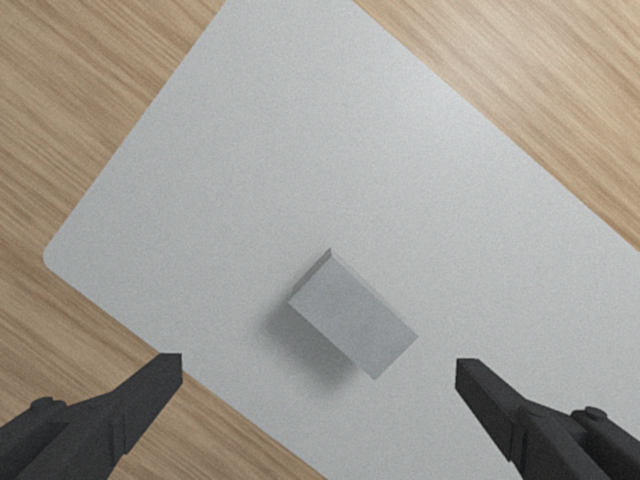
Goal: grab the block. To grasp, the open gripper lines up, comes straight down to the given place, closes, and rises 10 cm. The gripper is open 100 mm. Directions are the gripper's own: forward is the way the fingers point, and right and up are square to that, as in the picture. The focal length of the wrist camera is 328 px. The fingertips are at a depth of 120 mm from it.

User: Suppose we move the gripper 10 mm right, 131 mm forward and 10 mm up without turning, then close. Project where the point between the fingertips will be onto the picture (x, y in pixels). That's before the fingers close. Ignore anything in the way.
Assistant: [333, 272]

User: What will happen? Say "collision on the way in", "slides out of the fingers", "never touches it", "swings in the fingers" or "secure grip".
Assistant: slides out of the fingers

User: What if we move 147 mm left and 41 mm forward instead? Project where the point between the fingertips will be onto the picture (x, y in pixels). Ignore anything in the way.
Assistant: [19, 324]

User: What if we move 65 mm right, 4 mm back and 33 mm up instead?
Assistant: [508, 289]
